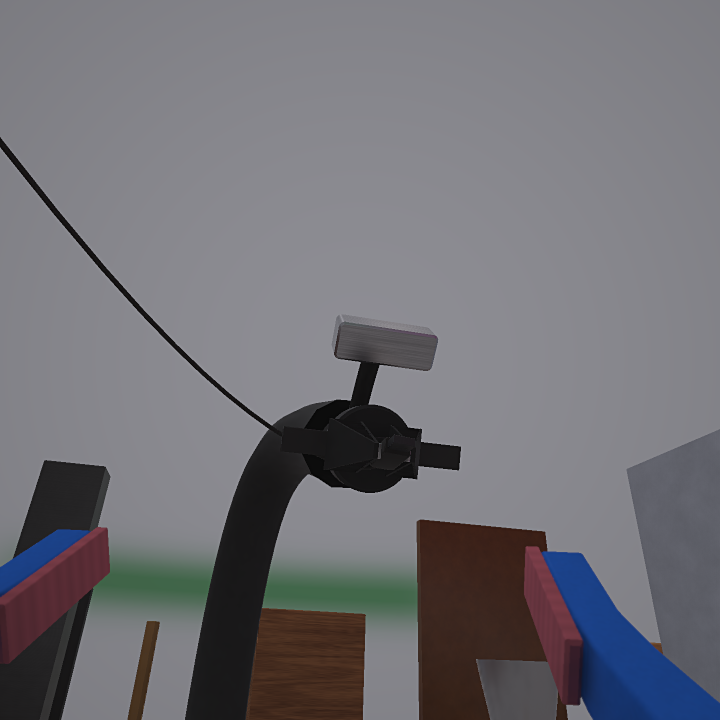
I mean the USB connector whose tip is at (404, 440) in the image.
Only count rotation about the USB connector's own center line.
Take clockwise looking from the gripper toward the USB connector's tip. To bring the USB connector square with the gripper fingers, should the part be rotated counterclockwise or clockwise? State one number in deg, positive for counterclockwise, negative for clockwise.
-4.6
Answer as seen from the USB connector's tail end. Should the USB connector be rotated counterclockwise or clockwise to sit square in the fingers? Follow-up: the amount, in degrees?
4.6° clockwise
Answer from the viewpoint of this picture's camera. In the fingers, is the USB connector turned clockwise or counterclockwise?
clockwise
